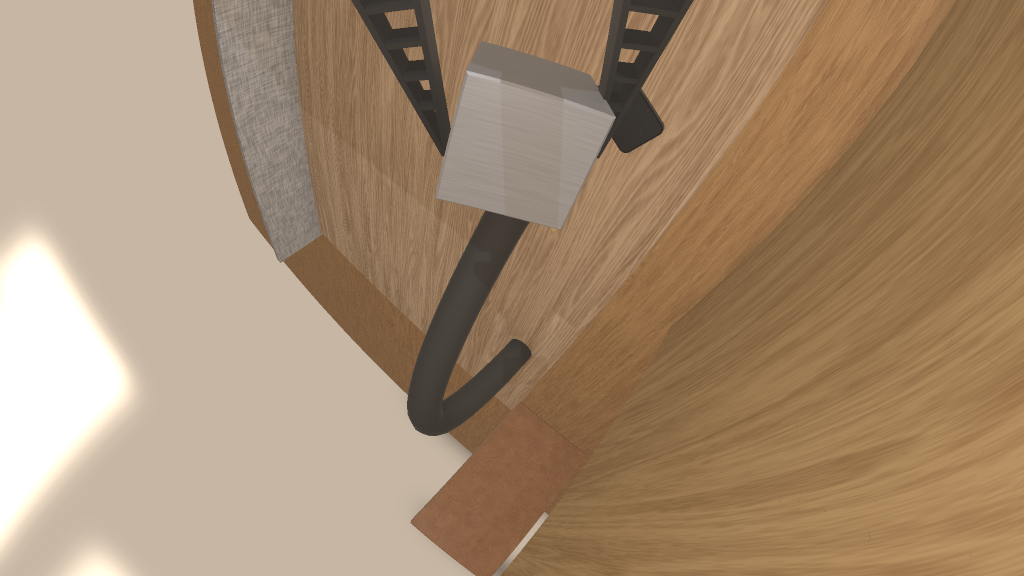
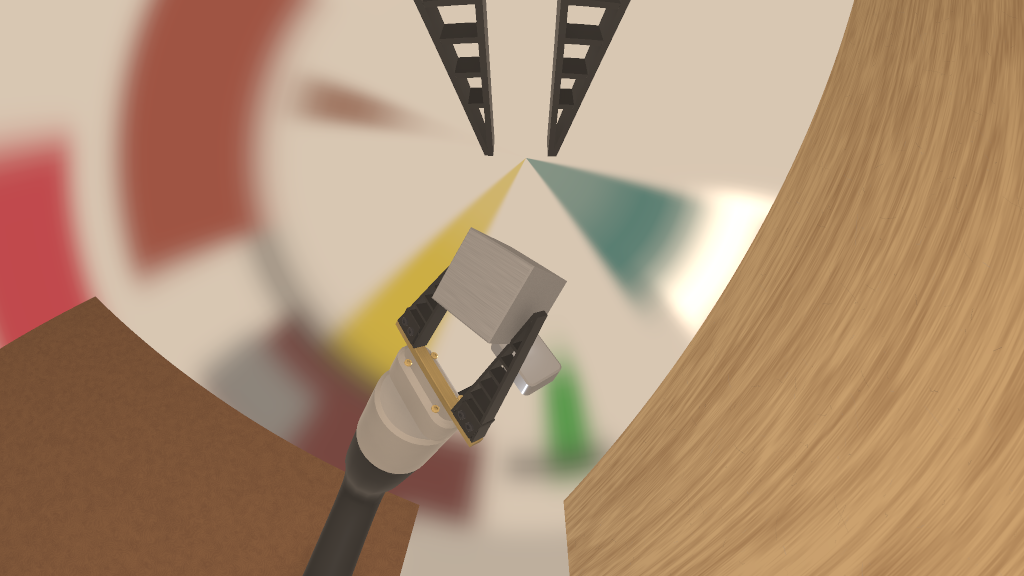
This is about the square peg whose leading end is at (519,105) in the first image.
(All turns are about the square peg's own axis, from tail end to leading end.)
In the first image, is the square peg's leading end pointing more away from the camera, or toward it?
away
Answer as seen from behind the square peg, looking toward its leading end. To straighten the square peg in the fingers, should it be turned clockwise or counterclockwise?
counterclockwise
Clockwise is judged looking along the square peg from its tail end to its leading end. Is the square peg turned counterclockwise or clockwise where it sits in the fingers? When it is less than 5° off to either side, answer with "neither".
clockwise
